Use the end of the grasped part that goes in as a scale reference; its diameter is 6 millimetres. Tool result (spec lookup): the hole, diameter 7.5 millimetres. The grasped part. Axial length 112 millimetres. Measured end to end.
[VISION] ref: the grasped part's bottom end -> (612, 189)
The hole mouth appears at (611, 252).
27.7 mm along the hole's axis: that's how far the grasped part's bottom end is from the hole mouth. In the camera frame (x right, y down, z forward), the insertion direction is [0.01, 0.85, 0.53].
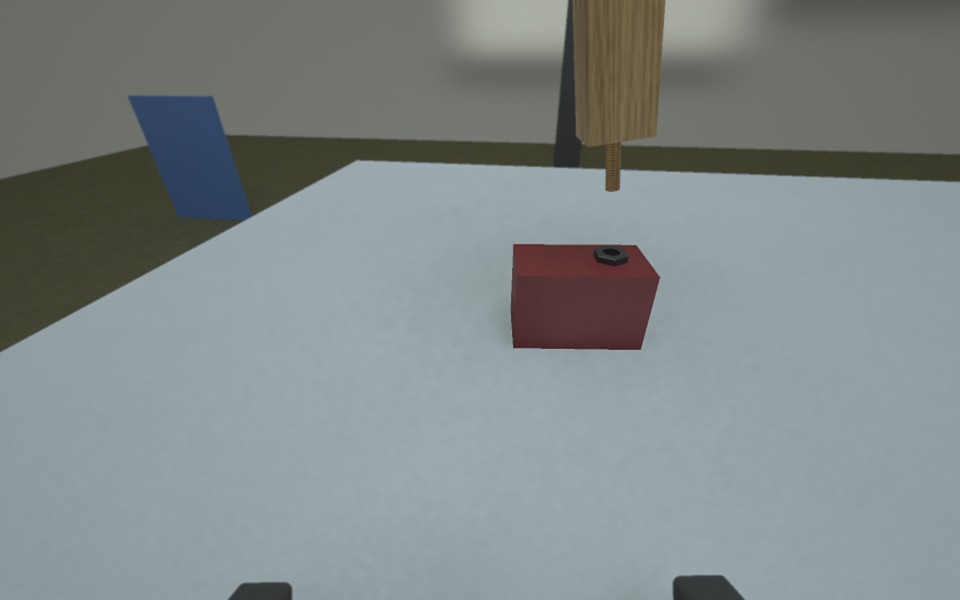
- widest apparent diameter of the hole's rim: 18 px
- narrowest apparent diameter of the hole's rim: 7 px
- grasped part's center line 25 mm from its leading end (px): (613, 123)
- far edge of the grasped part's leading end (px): (613, 187)
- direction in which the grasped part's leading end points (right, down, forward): [0.16, 0.85, 0.51]
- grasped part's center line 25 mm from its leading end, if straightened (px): (624, 123)
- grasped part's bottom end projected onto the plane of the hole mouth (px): (601, 251)
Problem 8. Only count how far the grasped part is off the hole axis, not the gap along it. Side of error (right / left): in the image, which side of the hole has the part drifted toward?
Left
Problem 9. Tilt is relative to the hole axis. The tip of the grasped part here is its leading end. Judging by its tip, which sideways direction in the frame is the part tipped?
Right
